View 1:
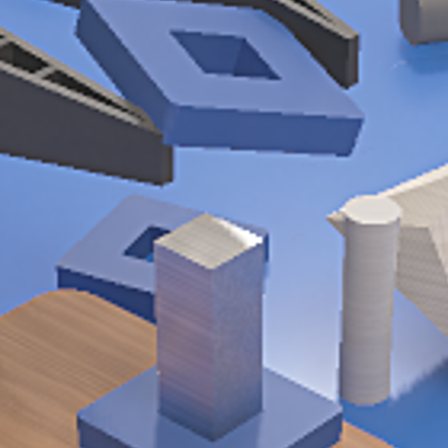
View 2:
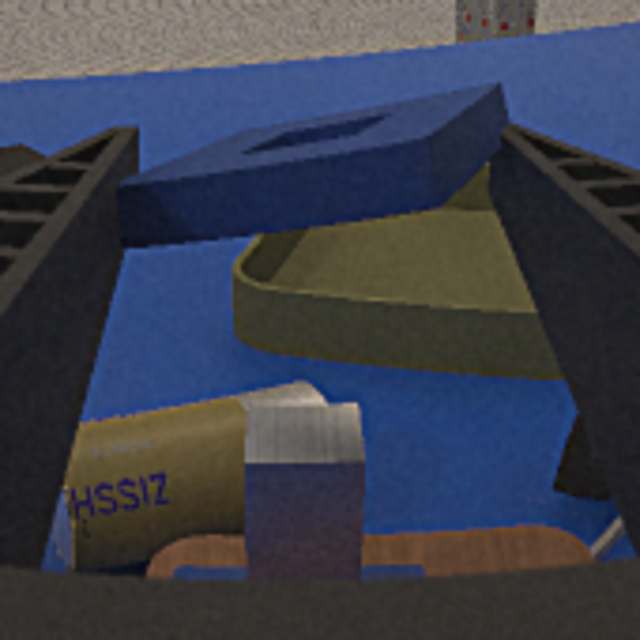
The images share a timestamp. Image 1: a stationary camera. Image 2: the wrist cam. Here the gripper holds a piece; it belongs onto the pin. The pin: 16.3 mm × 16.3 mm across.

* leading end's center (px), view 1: (212, 94)
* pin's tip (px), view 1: (208, 240)
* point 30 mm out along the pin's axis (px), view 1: (207, 106)
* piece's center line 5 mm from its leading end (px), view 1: (220, 71)
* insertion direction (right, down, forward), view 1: [-0.05, 0.72, 0.69]
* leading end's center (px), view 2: (331, 192)
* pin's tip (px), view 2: (303, 432)
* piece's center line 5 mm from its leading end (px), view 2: (323, 157)
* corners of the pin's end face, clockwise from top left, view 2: (247, 404), (357, 403), (365, 461), (244, 462)
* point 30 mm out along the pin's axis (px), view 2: (305, 243)
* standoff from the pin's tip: 35.6 mm
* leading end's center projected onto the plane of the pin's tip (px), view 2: (328, 415)
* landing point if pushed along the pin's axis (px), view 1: (214, 255)
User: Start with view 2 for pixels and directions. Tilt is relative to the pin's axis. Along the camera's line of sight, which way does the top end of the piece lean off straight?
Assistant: Away from the camera
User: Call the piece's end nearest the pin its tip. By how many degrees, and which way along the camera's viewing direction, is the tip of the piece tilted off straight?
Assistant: 10° toward the camera
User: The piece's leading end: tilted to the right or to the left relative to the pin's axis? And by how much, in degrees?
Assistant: right, 13°
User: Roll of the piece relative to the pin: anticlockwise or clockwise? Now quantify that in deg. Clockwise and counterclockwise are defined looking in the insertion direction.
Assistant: clockwise, 22°
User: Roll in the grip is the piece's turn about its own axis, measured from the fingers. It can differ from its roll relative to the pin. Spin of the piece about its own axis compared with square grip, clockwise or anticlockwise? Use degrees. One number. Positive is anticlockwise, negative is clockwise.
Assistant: -23
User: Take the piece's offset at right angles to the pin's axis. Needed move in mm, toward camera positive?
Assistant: 4.9 mm
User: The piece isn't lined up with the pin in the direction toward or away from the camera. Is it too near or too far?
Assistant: Too far
